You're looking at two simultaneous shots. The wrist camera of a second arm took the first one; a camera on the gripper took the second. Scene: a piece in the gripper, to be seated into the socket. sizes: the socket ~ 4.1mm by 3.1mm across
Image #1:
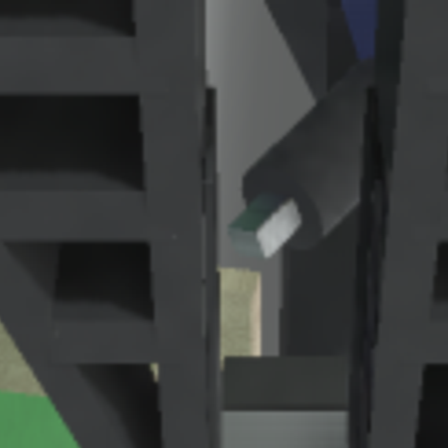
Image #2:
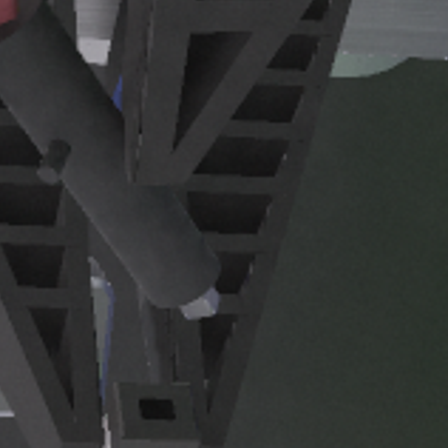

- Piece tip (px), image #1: x=246, y=243
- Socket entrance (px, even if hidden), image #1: x=282, y=394
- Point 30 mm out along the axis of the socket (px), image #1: x=279, y=149
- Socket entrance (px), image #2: x=157, y=409
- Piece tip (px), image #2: x=203, y=308
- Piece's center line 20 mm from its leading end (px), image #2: x=111, y=177
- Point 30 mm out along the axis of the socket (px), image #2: x=219, y=214
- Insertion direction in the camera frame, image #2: [-0.10, 0.59, 0.80]
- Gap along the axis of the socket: 13.2 mm
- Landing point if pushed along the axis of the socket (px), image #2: x=177, y=386
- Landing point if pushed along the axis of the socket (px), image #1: x=245, y=359

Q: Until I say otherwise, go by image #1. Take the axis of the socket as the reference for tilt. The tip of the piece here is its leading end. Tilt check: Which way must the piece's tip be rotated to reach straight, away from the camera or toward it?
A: The tip must be rotated 9° toward the camera.

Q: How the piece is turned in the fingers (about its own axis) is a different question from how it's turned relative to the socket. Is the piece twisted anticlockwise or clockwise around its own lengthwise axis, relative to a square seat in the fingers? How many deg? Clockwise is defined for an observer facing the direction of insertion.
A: 23° clockwise

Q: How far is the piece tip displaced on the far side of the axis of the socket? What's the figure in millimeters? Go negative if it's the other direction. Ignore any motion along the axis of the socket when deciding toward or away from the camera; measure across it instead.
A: -3.5

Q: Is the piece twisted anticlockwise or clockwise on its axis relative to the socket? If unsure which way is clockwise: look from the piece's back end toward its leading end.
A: Clockwise

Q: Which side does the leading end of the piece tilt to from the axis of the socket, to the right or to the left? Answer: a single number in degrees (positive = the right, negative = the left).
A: -39

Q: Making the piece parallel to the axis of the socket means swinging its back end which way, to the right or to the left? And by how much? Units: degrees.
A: 39° left
